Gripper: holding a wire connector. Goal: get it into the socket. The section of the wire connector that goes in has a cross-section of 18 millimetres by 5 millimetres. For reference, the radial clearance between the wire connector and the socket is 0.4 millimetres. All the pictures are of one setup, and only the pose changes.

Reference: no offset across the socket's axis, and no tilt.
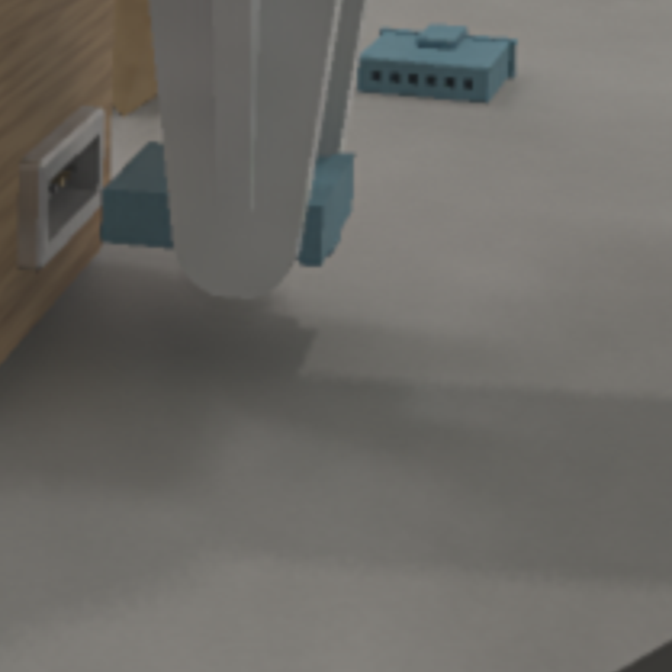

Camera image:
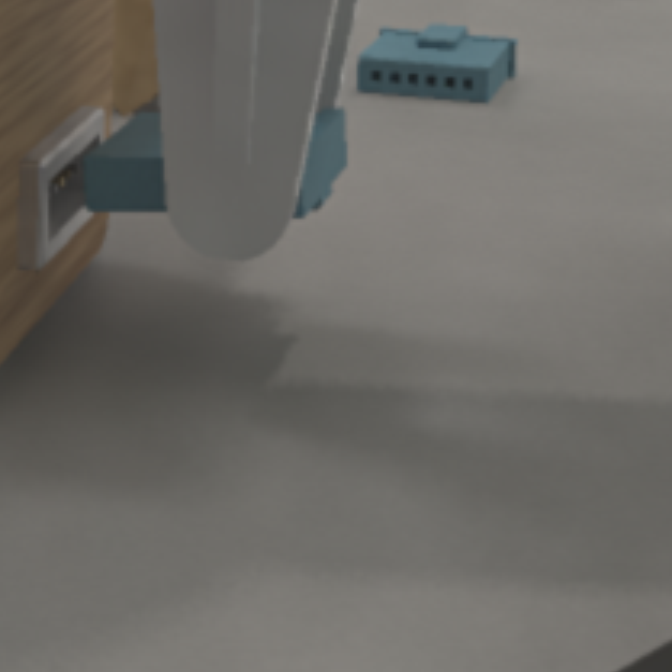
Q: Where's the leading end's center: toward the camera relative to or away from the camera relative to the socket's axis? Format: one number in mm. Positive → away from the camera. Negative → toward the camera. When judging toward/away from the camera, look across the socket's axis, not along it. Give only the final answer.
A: -1.0
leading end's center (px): [111, 160]
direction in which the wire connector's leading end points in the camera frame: [-0.96, 0.02, 0.28]

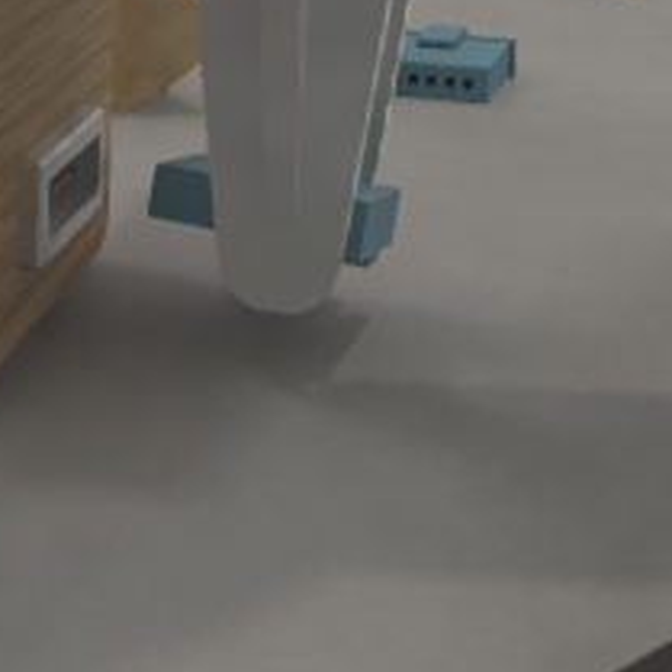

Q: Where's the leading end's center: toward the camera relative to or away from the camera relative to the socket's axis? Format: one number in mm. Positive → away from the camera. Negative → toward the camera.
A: +6.2
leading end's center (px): [173, 182]
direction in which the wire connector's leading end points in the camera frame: [-0.95, -0.16, 0.25]
